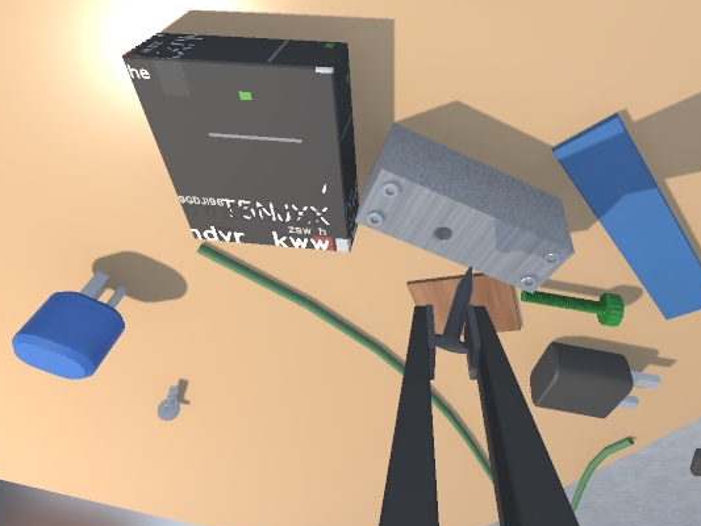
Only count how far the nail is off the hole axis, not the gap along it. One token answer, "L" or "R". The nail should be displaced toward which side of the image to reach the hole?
L
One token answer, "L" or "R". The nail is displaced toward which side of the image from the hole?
R
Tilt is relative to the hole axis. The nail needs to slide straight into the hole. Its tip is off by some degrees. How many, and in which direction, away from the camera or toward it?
18 degrees, toward the camera.
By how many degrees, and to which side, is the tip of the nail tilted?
13° to the right
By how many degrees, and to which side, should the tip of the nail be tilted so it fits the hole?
13° to the left
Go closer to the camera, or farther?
Closer.
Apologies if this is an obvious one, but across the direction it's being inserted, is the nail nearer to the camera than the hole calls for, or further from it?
further
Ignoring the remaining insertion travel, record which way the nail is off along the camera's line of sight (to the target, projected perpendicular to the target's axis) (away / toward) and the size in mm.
Away, 2.6 mm
